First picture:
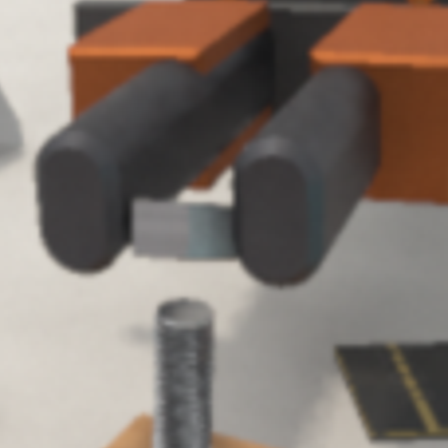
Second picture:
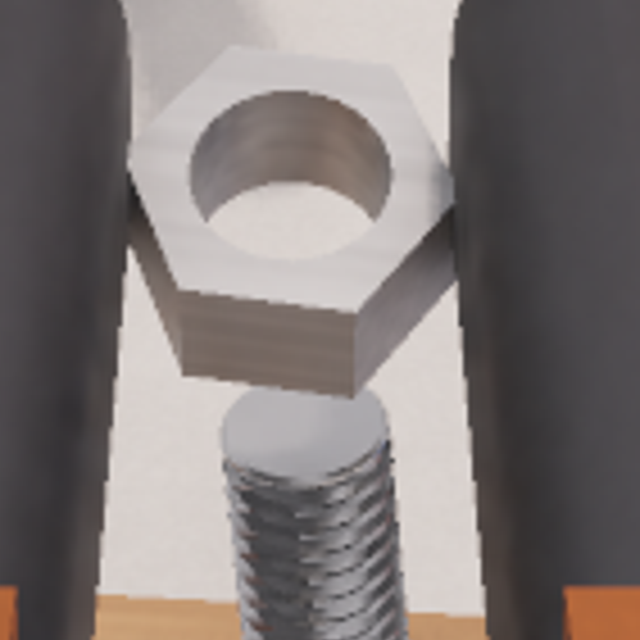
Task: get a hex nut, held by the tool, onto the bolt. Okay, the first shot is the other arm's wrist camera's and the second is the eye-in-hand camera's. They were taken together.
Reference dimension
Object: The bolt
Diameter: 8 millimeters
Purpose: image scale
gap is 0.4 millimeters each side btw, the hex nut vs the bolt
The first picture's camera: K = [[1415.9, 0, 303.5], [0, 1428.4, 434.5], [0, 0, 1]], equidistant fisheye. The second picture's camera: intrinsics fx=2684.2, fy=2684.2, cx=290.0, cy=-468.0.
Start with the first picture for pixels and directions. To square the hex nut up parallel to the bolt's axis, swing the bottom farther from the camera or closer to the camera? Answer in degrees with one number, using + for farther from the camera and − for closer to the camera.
20
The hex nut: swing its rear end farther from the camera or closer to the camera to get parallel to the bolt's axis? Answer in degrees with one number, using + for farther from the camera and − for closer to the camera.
-20
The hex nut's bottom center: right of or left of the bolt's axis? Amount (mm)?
Left, 0.3 mm
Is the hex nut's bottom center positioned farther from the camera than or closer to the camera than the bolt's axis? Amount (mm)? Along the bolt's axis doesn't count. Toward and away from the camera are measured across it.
Closer, 1.1 mm
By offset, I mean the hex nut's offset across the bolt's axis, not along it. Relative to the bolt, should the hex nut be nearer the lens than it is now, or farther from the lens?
Farther
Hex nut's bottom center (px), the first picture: [183, 257]
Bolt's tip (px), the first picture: [184, 310]
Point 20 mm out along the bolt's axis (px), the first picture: [187, 160]
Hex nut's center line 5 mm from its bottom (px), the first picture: [184, 217]
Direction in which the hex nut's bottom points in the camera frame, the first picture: [-0.05, 0.98, 0.18]
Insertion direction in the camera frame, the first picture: [-0.06, 0.86, 0.51]
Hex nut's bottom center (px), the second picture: [290, 264]
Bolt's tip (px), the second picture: [304, 422]
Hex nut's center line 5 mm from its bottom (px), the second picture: [290, 197]
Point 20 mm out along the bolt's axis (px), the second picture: [266, 40]
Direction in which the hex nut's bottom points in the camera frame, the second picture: [0.00, 0.76, 0.65]
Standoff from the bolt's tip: 7.7 mm
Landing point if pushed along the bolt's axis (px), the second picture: [304, 405]
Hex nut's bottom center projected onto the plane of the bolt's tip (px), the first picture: [181, 314]
